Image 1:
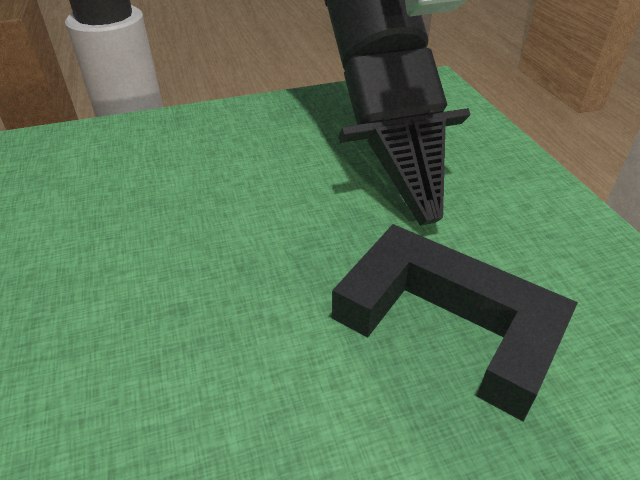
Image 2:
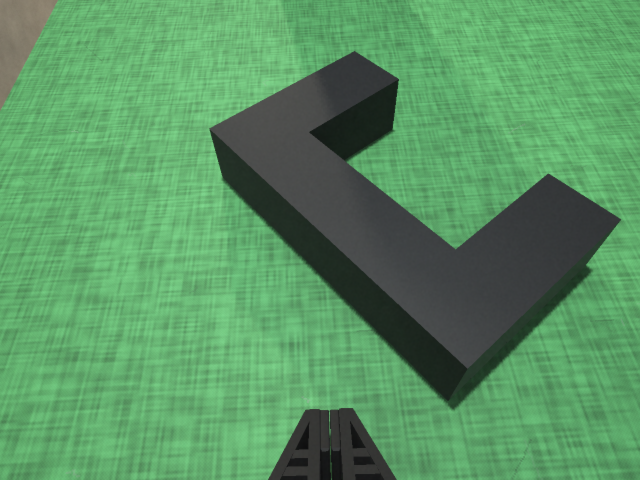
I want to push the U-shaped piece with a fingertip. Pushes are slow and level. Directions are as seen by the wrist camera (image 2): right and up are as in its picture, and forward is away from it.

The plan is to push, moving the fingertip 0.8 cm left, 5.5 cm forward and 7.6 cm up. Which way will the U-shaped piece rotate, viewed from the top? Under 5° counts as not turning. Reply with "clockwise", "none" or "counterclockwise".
clockwise
